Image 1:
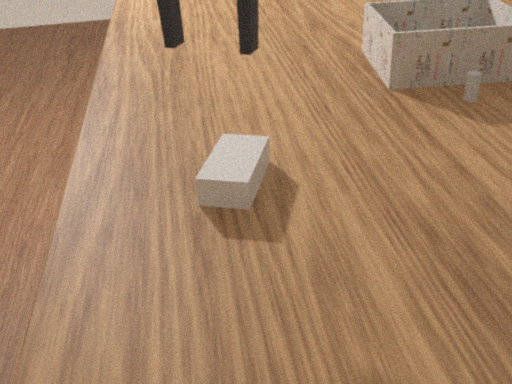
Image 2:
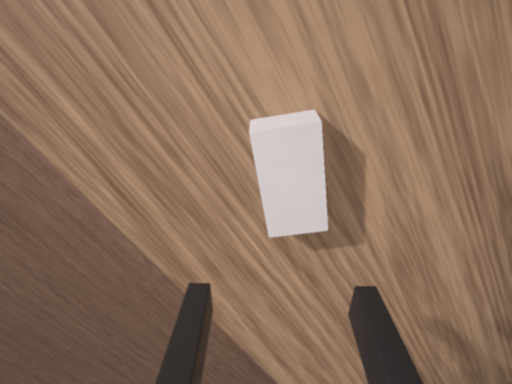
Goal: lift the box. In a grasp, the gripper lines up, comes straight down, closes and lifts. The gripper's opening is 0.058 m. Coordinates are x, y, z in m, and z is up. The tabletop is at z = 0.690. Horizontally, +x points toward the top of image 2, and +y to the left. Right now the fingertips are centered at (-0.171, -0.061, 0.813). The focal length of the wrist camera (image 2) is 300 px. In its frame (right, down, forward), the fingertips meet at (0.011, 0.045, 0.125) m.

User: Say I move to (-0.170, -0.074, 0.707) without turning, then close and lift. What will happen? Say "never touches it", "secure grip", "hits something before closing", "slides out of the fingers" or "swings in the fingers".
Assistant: secure grip

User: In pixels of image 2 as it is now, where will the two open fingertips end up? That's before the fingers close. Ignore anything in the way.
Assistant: (250, 178) and (330, 179)

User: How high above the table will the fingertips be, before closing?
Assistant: 0.017 m

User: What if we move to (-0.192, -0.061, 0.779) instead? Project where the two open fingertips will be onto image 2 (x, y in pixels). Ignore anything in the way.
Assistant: (223, 274) and (328, 276)

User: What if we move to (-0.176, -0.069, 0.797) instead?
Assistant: (233, 279) and (356, 281)

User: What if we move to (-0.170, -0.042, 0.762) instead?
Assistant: (191, 223) and (294, 225)

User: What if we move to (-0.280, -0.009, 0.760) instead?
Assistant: (163, 338) and (240, 339)

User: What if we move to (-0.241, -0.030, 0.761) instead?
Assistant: (184, 305) and (268, 306)

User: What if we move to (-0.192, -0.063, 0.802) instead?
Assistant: (221, 309) and (342, 311)
